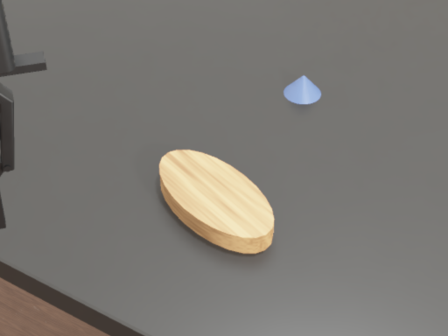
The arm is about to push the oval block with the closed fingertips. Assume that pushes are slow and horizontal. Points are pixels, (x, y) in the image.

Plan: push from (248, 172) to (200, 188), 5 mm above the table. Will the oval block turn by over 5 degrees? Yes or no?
Yes
